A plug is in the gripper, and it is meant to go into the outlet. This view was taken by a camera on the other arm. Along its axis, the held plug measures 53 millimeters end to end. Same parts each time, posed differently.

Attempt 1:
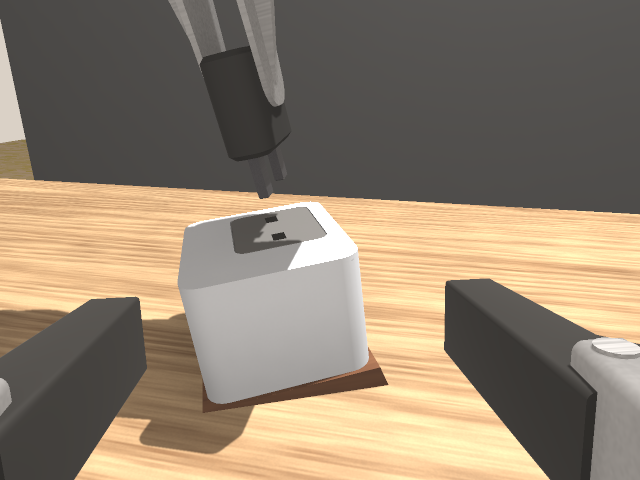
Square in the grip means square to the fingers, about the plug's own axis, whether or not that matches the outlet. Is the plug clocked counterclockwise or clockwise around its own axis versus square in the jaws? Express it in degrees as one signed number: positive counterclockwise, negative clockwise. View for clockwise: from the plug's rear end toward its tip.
0
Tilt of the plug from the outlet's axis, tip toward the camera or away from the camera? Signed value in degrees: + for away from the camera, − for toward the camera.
1
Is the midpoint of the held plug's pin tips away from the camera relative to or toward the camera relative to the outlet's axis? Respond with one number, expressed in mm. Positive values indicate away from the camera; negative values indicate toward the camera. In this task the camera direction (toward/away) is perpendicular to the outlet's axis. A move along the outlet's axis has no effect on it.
5.8
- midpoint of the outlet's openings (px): (274, 227)
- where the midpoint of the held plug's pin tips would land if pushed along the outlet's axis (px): (280, 221)
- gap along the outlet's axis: 15.2 mm

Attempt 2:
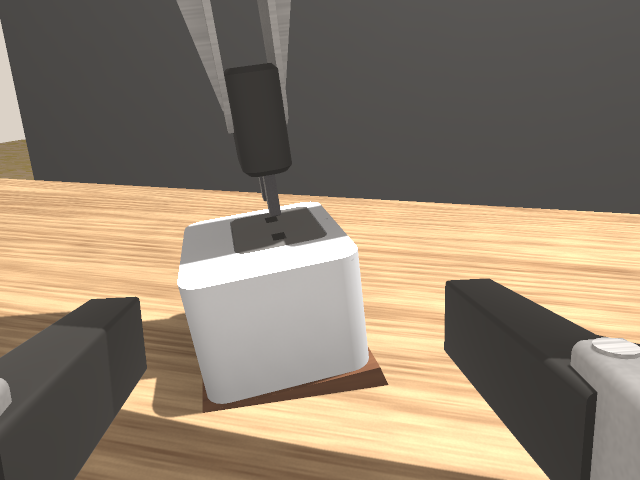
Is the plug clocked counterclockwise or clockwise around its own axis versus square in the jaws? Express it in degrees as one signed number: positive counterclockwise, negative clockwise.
0
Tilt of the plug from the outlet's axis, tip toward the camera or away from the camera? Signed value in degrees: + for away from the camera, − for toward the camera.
0
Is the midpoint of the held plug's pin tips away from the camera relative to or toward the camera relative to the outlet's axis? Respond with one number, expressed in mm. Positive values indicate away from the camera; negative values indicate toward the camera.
0.0
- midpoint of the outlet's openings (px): (274, 227)
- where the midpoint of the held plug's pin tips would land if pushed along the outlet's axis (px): (274, 227)
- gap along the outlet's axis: 9.0 mm

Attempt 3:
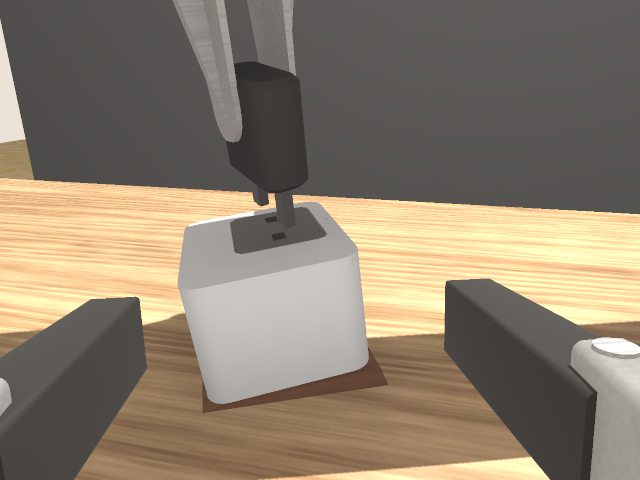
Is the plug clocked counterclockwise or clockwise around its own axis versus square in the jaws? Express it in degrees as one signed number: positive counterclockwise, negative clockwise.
0
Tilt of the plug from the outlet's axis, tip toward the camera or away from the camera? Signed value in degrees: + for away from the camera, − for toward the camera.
10
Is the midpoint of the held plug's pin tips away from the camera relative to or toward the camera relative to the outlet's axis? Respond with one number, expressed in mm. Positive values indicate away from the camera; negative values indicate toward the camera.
-7.3
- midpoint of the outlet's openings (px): (274, 227)
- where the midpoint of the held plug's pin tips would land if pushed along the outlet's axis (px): (277, 233)
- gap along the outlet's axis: 8.2 mm

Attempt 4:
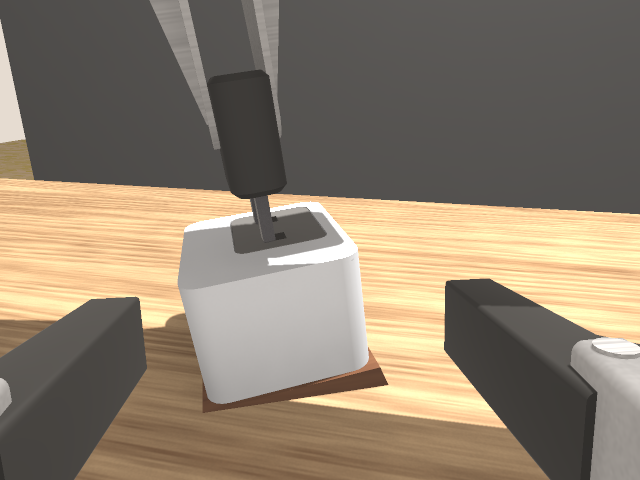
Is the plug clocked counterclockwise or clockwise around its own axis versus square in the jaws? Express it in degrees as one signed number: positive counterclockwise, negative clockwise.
0
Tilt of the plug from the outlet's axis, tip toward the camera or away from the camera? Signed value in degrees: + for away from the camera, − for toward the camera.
-1
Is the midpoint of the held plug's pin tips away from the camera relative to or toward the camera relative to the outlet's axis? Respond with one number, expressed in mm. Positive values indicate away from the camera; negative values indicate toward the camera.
-21.6
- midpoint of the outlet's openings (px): (274, 227)
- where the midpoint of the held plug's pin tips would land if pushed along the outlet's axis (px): (267, 248)
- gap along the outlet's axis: 7.2 mm
